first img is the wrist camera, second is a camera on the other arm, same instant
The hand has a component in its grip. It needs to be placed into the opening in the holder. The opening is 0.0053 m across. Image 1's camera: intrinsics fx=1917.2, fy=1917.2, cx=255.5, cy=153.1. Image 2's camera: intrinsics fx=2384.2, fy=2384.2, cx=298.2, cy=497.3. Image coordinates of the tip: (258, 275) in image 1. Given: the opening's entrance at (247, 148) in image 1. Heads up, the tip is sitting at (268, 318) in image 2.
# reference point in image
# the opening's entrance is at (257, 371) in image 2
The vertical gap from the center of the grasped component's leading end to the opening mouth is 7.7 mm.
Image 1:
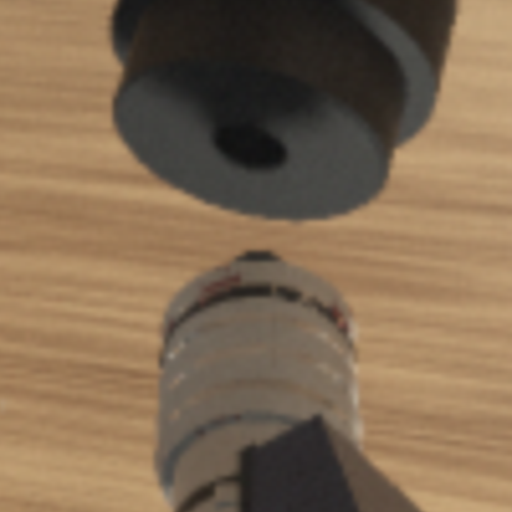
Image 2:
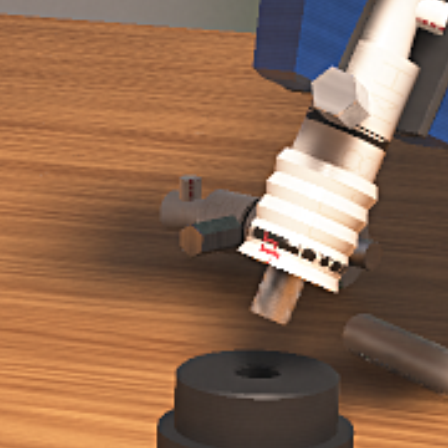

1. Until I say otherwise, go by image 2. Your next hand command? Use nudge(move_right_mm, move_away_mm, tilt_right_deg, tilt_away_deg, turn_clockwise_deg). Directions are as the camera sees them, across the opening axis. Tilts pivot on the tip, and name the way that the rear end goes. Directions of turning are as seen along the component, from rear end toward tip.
nudge(-1.0, 4.0, -21, -15, 0)
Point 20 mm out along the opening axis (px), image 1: (171, 410)
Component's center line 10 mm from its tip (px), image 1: (258, 378)
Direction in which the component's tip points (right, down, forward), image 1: [0.00, -0.61, 0.80]
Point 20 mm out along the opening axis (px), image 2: (262, 206)
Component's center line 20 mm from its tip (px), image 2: (335, 158)
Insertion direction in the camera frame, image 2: [-0.04, 0.94, 0.33]
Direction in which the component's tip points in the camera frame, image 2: [-0.39, 0.92, 0.07]
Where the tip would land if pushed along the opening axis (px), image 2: (265, 381)
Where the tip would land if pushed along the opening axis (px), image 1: (284, 180)
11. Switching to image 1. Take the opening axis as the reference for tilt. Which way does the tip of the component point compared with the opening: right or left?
Left
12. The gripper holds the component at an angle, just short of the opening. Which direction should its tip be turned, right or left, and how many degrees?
Right, 10 degrees
